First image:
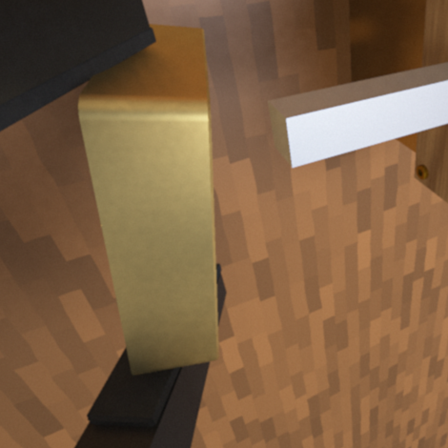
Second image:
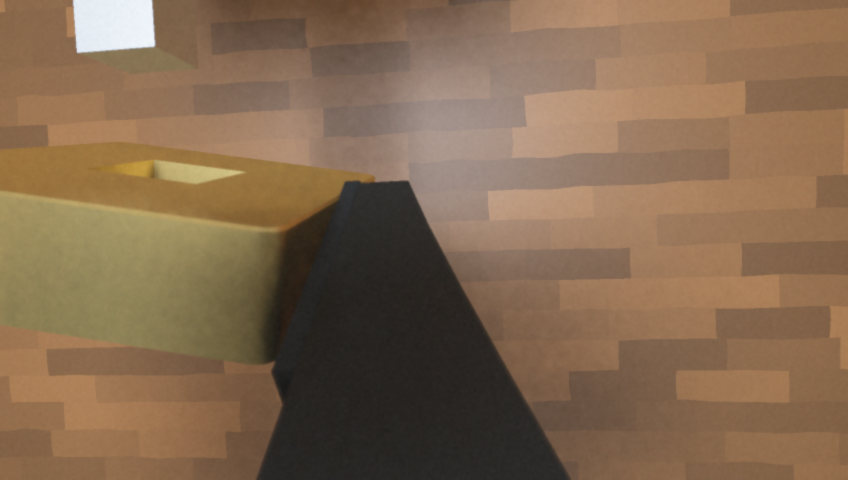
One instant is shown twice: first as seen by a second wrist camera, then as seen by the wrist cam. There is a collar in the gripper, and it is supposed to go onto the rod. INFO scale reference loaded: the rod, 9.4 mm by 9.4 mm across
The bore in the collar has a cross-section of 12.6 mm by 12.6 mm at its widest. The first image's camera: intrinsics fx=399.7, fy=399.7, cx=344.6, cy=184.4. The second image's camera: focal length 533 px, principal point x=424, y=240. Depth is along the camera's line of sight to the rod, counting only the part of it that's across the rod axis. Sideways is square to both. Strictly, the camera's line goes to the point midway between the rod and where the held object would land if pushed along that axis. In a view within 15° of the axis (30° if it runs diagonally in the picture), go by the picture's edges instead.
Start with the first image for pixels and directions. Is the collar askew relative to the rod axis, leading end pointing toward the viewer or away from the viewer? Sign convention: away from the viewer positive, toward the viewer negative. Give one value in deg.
-4
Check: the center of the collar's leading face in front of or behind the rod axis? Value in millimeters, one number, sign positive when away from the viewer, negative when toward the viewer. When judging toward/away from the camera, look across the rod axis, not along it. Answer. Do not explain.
0.3
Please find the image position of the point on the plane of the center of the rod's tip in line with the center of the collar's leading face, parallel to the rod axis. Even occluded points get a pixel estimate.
x=286, y=158
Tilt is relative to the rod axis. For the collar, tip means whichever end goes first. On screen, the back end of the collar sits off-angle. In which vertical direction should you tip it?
Down
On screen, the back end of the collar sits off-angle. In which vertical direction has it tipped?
Up
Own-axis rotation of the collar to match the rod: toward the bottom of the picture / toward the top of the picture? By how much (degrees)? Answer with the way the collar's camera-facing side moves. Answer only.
0 deg
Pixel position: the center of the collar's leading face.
x=210, y=179
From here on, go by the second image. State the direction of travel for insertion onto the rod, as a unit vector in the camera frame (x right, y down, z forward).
[-0.04, -1.00, -0.04]
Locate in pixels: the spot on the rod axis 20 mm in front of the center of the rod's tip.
x=152, y=225
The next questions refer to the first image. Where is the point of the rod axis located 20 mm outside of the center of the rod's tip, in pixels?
x=162, y=163
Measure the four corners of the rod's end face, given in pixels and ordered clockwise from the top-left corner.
x=267, y=100, x=286, y=118, x=292, y=167, x=274, y=146
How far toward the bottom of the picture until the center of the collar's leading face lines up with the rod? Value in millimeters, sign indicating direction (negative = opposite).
-4.6
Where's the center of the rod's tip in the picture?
x=279, y=133
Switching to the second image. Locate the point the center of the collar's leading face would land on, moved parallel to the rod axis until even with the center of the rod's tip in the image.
x=165, y=54
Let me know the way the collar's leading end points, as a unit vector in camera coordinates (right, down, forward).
[0.12, -0.97, -0.23]
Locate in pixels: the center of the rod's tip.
x=141, y=61
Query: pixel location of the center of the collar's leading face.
x=172, y=170
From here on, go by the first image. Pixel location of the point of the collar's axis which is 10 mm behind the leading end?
x=145, y=181
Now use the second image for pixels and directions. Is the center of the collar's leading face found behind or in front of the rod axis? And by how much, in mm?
in front, 3.8 mm
